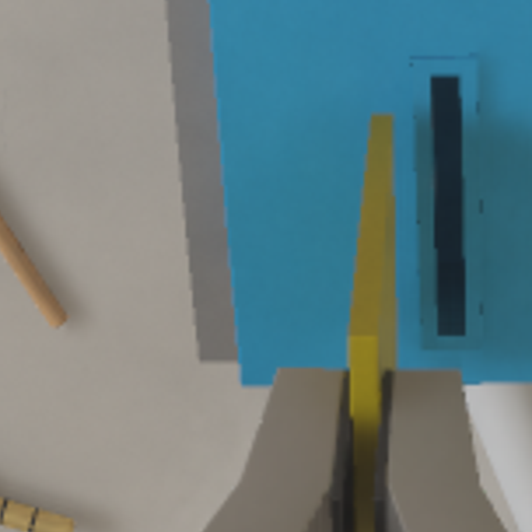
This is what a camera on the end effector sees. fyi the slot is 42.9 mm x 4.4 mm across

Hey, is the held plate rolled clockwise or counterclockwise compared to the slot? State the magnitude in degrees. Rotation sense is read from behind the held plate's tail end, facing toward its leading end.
1° clockwise
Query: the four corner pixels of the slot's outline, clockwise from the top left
(429, 75), (460, 74), (466, 335), (437, 336)
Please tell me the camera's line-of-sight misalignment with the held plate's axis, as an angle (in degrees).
28
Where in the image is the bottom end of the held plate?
(384, 243)
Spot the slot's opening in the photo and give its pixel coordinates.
(448, 210)
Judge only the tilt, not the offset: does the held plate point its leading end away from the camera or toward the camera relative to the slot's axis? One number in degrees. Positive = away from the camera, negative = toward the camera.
-1
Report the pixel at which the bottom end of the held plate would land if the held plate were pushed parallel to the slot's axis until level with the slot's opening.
(385, 234)
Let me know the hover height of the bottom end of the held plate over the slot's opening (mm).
2.9
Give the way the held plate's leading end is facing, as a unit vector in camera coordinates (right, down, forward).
[-0.01, -0.34, 0.94]
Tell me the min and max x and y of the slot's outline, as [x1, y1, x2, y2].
[429, 74, 466, 336]
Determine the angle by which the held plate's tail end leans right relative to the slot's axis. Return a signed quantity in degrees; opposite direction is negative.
0
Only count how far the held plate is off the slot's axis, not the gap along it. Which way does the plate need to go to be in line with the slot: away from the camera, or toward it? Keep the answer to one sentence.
It needs to go toward the camera.
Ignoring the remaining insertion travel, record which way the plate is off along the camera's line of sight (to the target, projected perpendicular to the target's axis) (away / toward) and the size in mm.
Away, 4.4 mm
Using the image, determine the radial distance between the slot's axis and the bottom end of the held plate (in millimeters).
10.3
